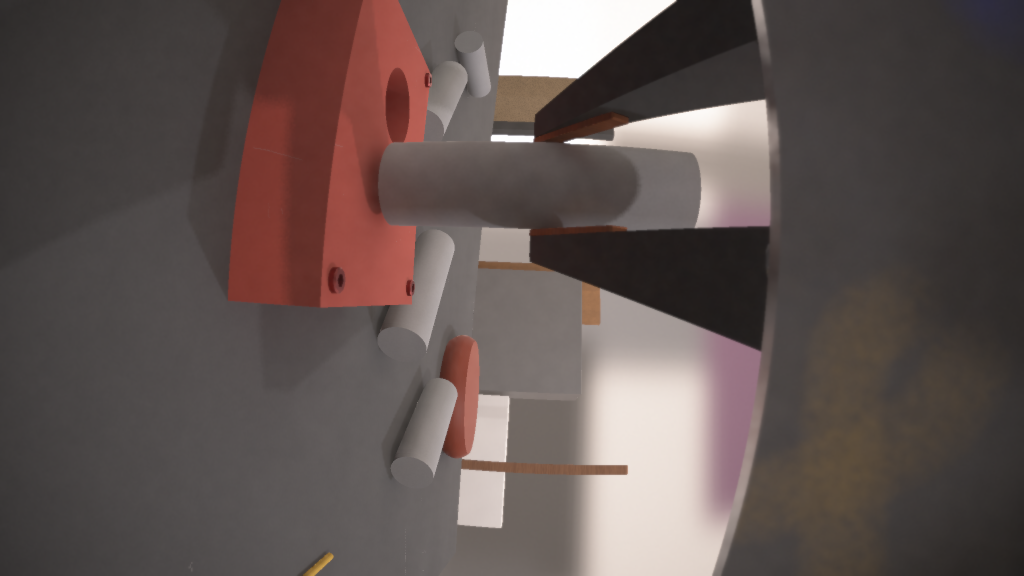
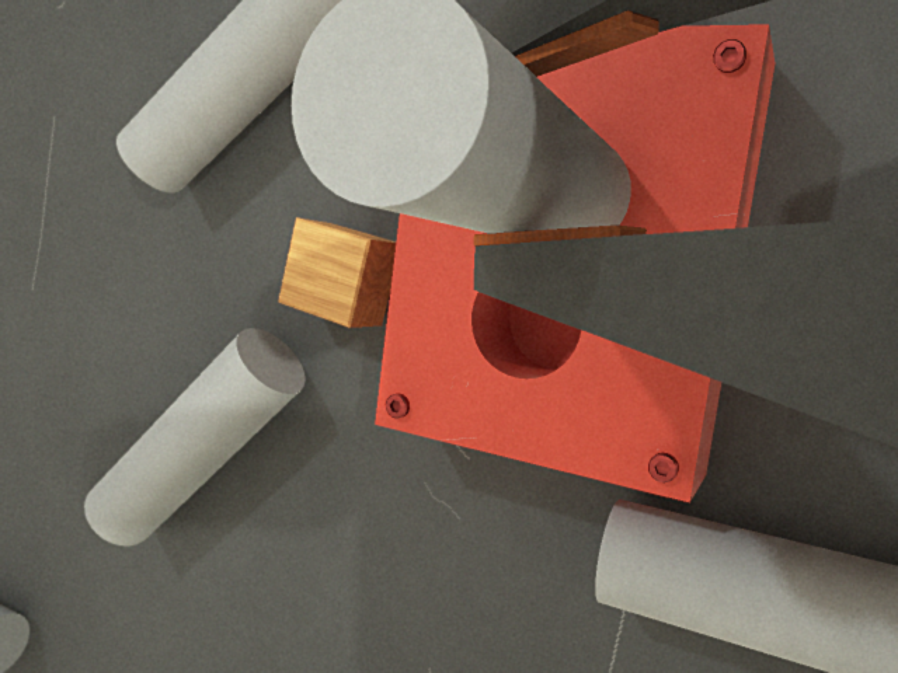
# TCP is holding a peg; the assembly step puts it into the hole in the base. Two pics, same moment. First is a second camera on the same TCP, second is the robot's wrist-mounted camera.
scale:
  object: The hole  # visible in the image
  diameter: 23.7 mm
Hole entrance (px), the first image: (398, 107)
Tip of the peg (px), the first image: (394, 184)
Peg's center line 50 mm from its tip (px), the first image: (589, 188)
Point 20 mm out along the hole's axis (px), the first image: (466, 105)
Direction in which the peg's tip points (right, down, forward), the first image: [-1.00, -0.05, 0.08]
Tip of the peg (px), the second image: (572, 193)
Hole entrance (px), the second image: (524, 320)
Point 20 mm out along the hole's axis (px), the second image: (486, 323)
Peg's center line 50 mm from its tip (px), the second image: (477, 143)
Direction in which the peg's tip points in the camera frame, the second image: [0.40, -0.04, 0.91]
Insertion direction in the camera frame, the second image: [0.44, -0.04, 0.90]
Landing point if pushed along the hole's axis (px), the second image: (578, 195)
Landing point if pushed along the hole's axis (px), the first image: (380, 184)
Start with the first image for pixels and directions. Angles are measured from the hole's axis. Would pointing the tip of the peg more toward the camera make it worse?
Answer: No
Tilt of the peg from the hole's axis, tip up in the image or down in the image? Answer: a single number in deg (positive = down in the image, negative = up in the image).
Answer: 1
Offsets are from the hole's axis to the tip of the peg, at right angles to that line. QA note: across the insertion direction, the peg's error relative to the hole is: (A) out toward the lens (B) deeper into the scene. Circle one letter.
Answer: A
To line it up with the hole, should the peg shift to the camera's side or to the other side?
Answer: the other side
